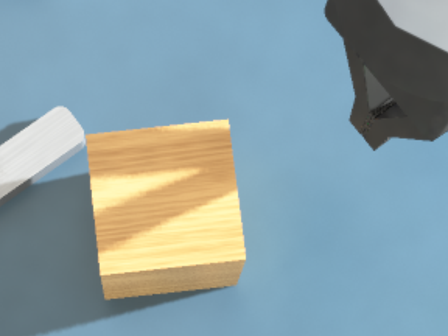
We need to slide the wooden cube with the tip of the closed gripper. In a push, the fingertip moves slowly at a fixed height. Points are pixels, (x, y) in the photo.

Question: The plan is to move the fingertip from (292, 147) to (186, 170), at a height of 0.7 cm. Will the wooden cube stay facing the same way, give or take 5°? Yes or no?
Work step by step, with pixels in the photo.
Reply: In the photo, it goes mostly left.
The center of mass is at (164, 213). Projected to the push's height, it's at (163, 224).
The push's line passes above the center of mass.
Pushing left, above the center of mass, turns it counterclockwise.
Answer: No
